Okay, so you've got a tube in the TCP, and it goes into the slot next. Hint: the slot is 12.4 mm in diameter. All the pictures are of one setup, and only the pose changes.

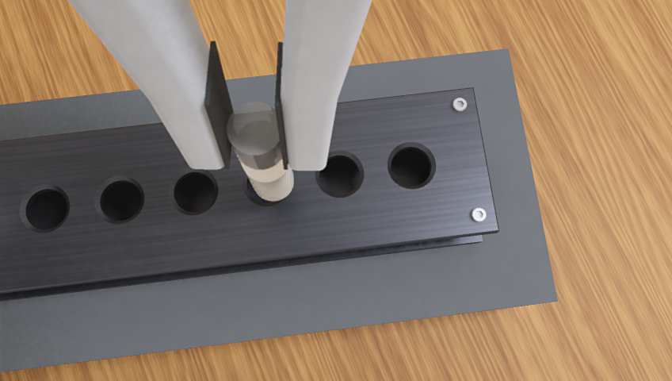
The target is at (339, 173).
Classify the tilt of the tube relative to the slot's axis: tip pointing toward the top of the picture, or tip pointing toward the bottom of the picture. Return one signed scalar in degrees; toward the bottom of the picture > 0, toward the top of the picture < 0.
0

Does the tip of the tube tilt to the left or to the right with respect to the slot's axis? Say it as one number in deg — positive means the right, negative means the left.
0

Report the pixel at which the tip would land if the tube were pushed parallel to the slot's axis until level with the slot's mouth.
(277, 192)

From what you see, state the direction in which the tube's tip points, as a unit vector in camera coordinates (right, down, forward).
[-0.01, 0.22, 0.98]

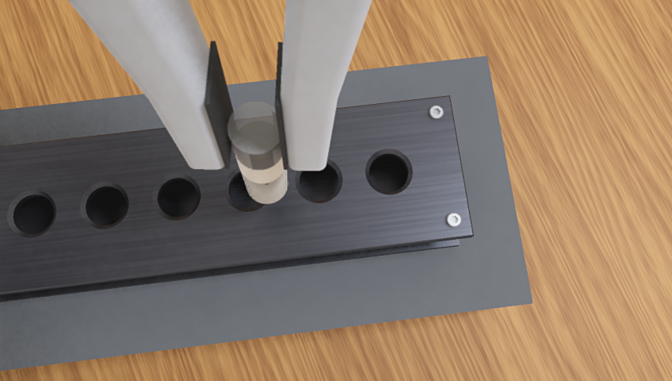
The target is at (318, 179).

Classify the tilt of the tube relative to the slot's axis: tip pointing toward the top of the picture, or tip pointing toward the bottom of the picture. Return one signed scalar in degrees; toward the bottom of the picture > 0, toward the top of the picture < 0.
+1

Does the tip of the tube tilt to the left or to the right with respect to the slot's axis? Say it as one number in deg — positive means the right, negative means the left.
-2

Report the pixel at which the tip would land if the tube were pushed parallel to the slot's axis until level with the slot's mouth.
(273, 198)

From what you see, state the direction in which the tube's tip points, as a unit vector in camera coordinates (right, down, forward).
[-0.05, 0.24, 0.97]

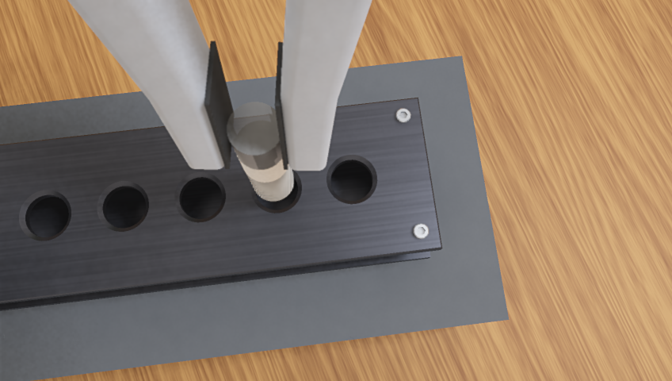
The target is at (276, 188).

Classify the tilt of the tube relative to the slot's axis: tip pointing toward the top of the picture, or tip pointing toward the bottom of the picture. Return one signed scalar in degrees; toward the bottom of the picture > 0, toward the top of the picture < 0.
0

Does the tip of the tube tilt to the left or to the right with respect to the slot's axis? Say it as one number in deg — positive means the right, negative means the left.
0

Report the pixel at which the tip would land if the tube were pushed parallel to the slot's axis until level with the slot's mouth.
(275, 187)

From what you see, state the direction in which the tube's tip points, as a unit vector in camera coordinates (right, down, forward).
[-0.01, 0.22, 0.98]

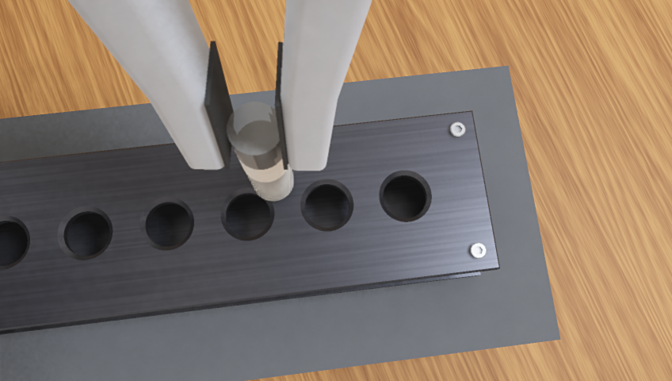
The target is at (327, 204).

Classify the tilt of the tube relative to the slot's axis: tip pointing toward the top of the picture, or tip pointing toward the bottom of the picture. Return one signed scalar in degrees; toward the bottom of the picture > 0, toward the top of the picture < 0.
0

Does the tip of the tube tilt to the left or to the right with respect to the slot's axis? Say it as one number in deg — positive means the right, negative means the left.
+1

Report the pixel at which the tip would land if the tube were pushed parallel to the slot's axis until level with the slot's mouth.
(273, 181)

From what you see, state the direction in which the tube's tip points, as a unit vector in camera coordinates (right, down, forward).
[-0.01, 0.22, 0.98]

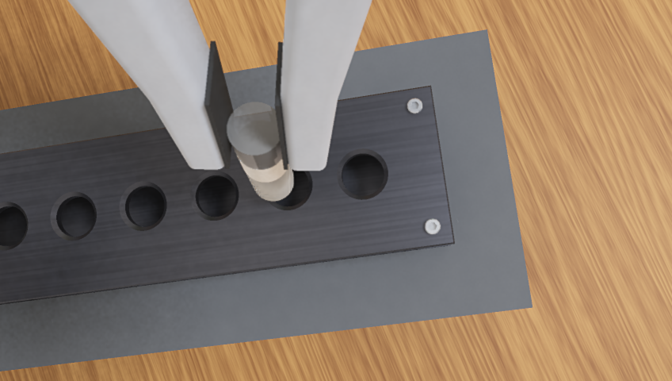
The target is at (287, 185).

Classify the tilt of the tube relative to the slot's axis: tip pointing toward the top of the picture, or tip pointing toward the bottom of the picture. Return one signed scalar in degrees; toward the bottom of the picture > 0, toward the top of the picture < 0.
+6

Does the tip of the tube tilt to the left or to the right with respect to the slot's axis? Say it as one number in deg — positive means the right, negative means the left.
-8

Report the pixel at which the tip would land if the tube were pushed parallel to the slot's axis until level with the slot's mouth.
(279, 185)

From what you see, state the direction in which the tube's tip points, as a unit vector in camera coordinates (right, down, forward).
[-0.01, 0.22, 0.98]

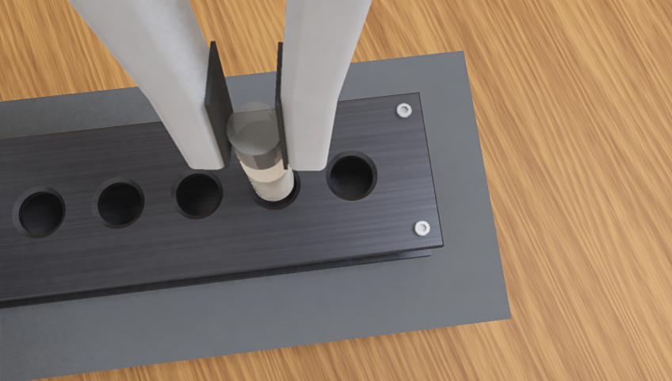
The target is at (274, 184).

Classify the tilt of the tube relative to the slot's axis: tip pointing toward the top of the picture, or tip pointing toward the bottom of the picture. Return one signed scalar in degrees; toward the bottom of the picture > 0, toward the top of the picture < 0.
0

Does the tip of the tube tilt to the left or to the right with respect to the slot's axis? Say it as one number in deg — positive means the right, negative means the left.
0

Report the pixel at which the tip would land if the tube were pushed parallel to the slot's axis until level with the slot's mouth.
(274, 184)

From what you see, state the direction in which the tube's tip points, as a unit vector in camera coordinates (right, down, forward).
[-0.01, 0.22, 0.98]

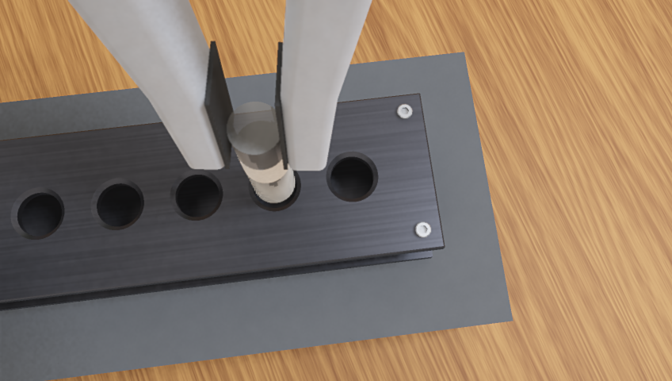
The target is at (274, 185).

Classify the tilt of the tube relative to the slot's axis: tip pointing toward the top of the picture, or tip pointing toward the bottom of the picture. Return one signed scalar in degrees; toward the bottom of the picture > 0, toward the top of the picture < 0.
0

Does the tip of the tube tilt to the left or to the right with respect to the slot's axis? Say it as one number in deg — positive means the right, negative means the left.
0

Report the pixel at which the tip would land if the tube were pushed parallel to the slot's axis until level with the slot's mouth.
(275, 185)

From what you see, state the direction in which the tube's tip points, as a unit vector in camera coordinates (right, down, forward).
[-0.01, 0.23, 0.97]

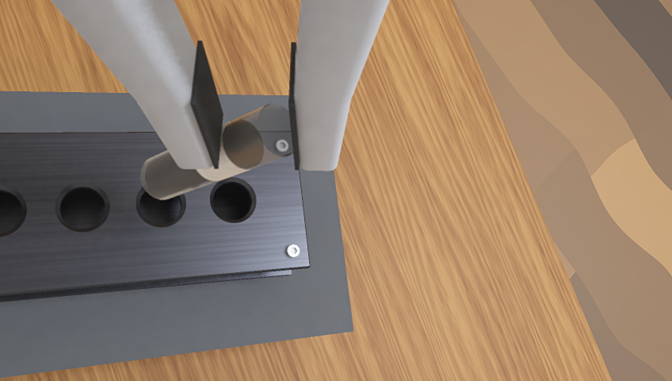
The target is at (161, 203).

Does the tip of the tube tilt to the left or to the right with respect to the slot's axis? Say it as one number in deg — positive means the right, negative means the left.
-25

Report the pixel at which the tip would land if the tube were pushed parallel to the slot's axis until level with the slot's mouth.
(149, 202)

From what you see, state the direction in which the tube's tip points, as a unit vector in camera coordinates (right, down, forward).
[-0.71, 0.20, 0.67]
